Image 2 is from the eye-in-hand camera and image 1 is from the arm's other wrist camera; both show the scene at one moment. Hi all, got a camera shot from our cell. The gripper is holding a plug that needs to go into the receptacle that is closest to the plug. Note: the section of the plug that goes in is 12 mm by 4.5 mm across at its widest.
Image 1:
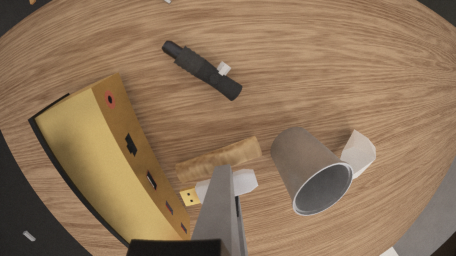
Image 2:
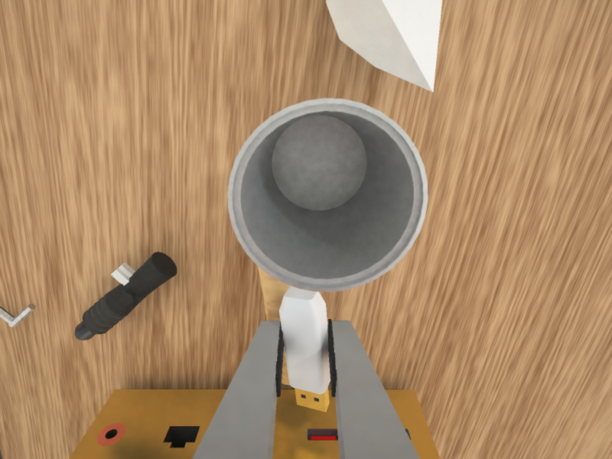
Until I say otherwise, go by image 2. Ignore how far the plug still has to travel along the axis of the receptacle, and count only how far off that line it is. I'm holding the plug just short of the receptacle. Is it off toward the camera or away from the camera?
It's off away from the camera.
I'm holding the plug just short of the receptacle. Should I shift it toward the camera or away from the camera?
I should shift it toward the camera.
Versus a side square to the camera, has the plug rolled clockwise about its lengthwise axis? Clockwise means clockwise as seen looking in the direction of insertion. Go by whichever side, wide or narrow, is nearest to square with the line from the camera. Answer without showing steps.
Yes
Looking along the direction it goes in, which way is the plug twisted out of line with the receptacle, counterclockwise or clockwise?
It's twisted 20.9° clockwise out of line.
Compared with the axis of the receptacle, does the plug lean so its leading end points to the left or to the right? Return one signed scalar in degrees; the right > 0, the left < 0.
+4.8
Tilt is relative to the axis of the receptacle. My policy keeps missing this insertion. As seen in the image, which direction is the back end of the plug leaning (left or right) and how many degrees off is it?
Left, 4.8 degrees
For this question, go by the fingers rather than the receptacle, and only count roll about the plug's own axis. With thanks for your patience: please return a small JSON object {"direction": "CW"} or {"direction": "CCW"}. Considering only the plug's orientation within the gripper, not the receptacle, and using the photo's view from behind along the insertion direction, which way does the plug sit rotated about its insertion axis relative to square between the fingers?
{"direction": "CW"}
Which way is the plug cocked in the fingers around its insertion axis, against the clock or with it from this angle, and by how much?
With the clock, 20.7°
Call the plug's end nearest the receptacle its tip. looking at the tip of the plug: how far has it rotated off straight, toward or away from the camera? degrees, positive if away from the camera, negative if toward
+3.7°
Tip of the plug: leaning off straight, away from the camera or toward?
Away
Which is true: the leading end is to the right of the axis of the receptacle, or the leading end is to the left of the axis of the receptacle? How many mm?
Left, 4 mm
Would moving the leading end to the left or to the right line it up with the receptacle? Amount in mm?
Right, 4 mm
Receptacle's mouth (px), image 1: [169, 208]
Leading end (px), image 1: [183, 197]
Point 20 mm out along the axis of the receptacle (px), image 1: [196, 202]
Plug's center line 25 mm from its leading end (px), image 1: [217, 189]
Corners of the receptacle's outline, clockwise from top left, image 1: [166, 199], [173, 210], [172, 215], [165, 205]
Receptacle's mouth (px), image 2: [323, 434]
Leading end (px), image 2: [313, 403]
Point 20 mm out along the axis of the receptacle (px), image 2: [324, 394]
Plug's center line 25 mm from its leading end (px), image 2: [307, 354]
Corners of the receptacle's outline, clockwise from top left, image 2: [307, 428], [338, 428], [339, 440], [307, 440]
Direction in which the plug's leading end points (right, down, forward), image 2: [0.09, 0.91, 0.40]
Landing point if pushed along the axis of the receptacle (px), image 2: [312, 427]
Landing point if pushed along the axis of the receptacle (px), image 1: [167, 201]
